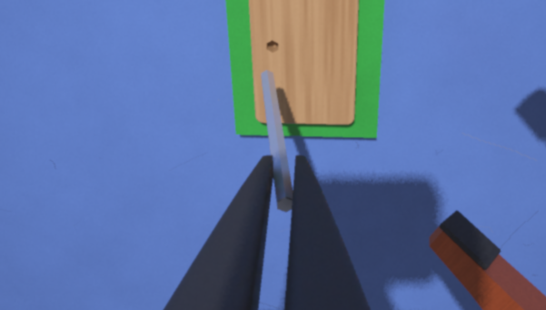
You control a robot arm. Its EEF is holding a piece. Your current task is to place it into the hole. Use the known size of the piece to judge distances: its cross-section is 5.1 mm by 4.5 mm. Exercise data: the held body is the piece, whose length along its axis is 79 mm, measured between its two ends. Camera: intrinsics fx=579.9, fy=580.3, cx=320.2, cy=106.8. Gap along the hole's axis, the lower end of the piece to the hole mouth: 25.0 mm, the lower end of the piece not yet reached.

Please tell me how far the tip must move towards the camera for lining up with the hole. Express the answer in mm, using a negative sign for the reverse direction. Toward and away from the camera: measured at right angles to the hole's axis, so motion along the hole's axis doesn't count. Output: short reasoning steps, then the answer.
Tip at (267, 75), hole at (272, 46)
Gap along the axis ≈ 25.0 mm
Pushed straight in, it lands at (274, 49)
Its miss has a component of 2.7 px away from the camera
Scale that way ≈ 2.24 px/mm
Offset = 2.7 / 2.24 = 1.2 mm
So: +1.2
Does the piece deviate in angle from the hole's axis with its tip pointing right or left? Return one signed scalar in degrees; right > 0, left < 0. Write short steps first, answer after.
Tip at (267, 75)
50 mm back along its center line: (277, 146)
If it were straight, that would be at (247, 147)
The difference has a component of 28.7 px right
At about 3.37 px/mm, that's 28.7 / 3.37 = 8.5 mm
Its tail end leans asin(8.5 / 50) = 10° that way, so its tip points left
So: -10
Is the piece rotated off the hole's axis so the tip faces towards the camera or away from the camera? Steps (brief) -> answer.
Tip at (267, 75)
50 mm back along its center line: (277, 146)
If it were straight, that would be at (247, 147)
The difference has a component of 7.6 px towards the camera
At about 2.83 px/mm, that's 7.6 / 2.83 = 2.7 mm
Its tail end leans asin(2.7 / 50) = 3° that way, so its tip points away from the camera
So: Away
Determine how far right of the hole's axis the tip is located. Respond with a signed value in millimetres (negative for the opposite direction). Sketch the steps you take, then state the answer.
Tip at (267, 75), hole at (272, 46)
Gap along the axis ≈ 25.0 mm
Pushed straight in, it lands at (274, 49)
Its miss has a component of 2.8 px right
Scale that way ≈ 2.45 px/mm
Offset = 2.8 / 2.45 = 1.1 mm
So: +1.1
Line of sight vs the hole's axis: 23°
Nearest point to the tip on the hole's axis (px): (265, 72)
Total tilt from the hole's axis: 10°
